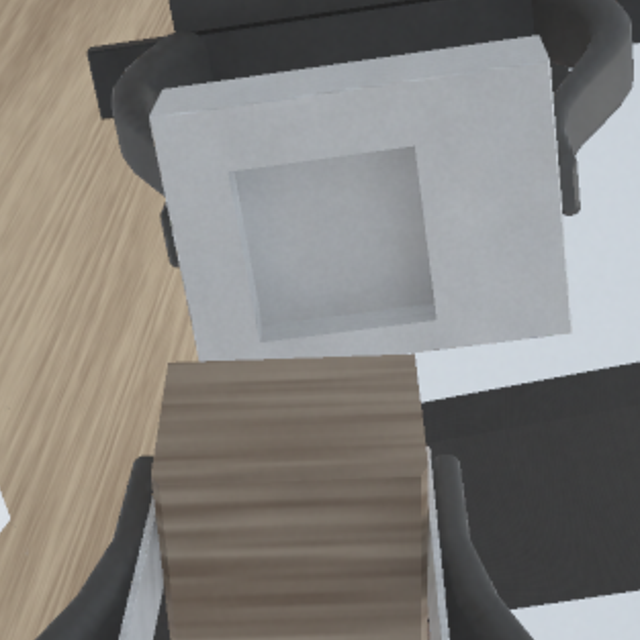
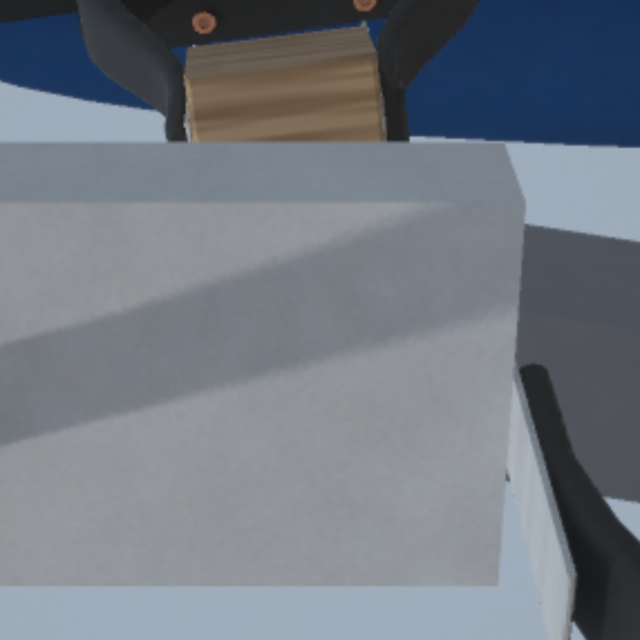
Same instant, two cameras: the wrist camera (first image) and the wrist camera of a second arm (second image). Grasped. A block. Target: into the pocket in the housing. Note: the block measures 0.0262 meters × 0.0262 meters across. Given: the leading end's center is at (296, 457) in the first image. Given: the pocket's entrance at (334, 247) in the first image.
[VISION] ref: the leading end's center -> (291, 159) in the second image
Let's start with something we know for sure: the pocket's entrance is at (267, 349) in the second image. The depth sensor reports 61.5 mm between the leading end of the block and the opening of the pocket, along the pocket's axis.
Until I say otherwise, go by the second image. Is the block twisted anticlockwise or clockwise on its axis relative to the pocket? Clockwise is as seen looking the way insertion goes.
clockwise
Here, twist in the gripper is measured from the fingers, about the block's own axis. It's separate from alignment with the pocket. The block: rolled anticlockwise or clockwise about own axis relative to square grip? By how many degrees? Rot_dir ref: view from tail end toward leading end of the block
1 degree anticlockwise
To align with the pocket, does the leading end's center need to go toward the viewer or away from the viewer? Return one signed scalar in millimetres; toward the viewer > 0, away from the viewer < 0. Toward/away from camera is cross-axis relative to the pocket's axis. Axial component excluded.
2
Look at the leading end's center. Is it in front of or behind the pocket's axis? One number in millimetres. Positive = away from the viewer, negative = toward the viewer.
2
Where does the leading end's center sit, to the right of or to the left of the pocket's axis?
right
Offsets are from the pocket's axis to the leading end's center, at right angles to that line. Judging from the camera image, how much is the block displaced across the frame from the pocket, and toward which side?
3 mm toward the right
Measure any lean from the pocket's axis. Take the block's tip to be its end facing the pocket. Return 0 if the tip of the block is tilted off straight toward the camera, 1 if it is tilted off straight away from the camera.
0
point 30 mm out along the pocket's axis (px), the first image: (329, 327)
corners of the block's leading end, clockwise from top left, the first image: (176, 364), (407, 356), (408, 542), (194, 549)
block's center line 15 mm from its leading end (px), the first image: (296, 537)
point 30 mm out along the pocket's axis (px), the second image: (268, 236)
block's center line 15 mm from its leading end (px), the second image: (287, 134)
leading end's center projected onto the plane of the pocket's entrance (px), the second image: (296, 367)
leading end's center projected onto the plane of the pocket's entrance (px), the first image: (315, 263)
